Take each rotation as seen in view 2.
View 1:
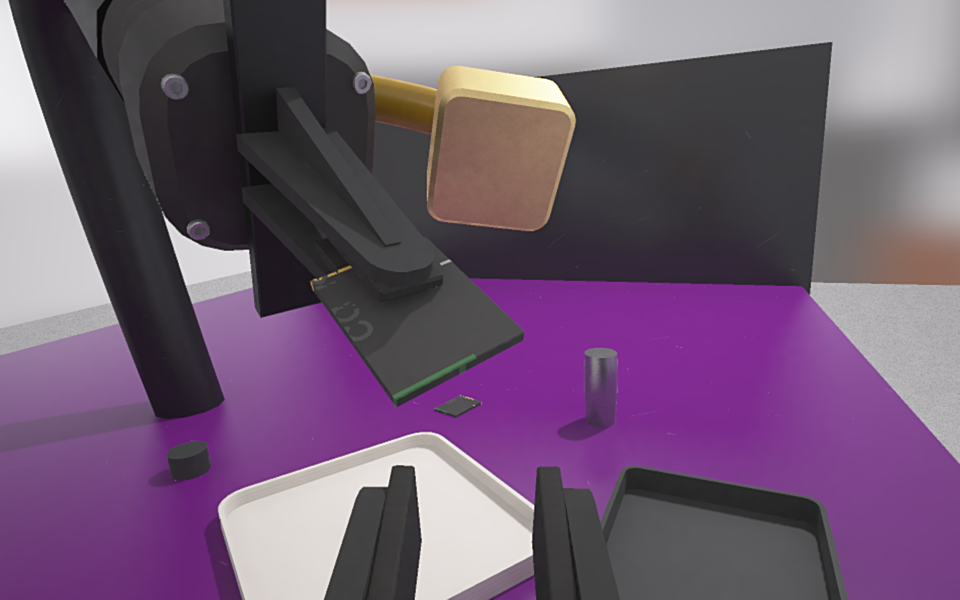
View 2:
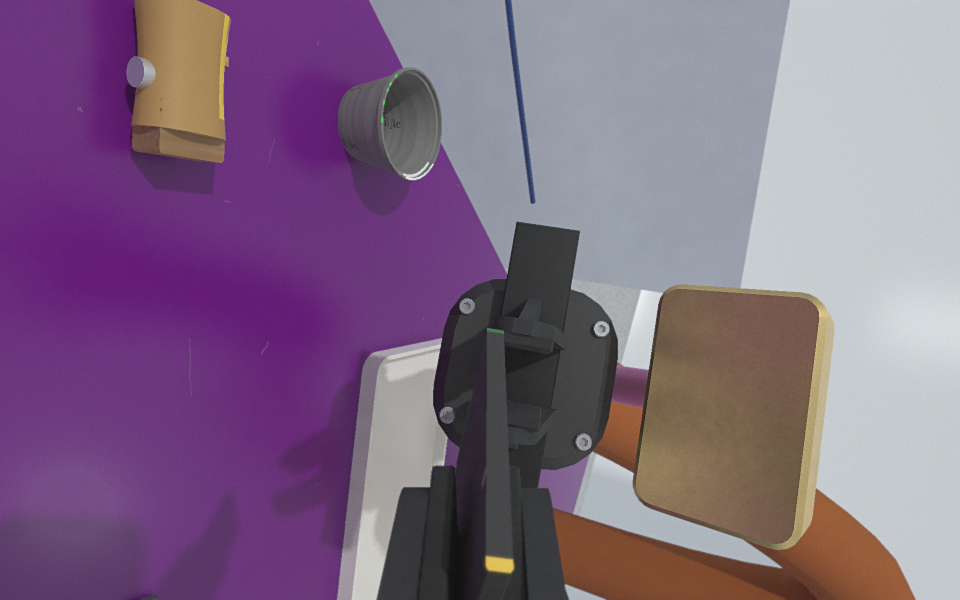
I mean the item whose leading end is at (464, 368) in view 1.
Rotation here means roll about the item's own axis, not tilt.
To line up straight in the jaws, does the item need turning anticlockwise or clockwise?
anticlockwise
